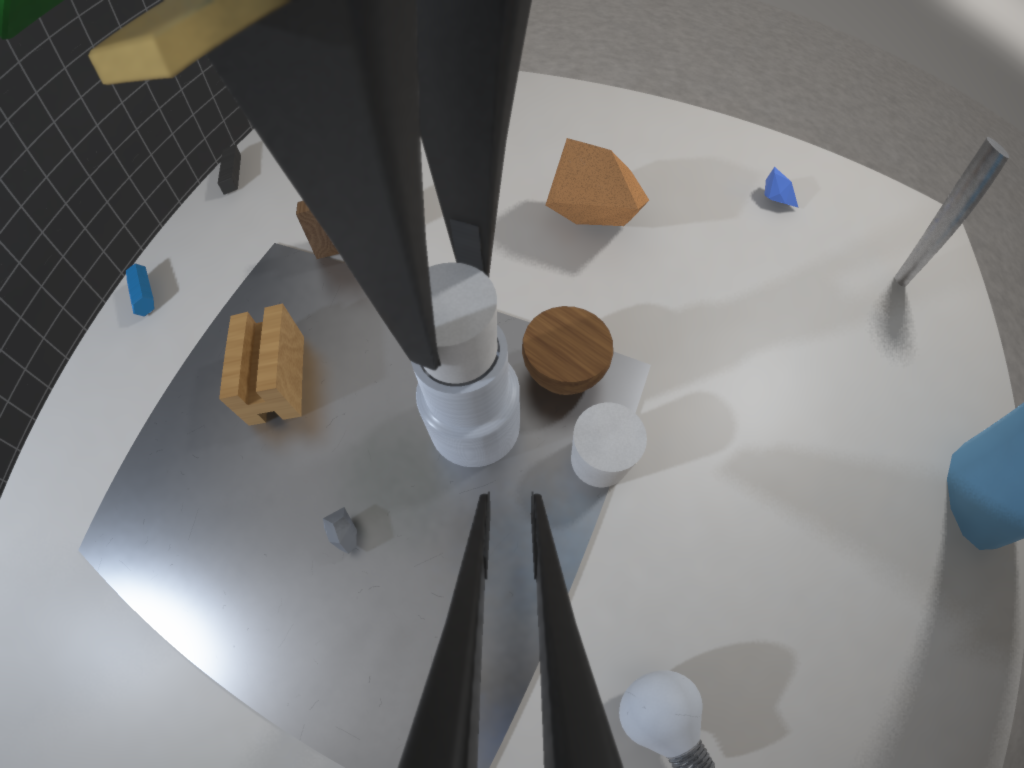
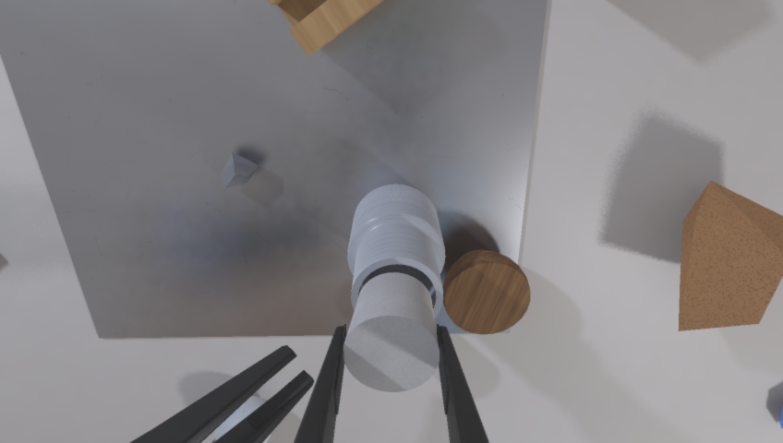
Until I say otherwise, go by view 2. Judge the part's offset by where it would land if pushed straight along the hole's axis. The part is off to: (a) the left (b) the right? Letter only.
a
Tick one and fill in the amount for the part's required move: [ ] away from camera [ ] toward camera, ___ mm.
Toward camera, 0.7 mm
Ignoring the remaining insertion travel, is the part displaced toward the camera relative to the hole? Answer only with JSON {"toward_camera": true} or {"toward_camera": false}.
{"toward_camera": false}
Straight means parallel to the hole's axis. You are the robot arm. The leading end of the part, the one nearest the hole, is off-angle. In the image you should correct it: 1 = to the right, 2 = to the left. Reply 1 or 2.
2
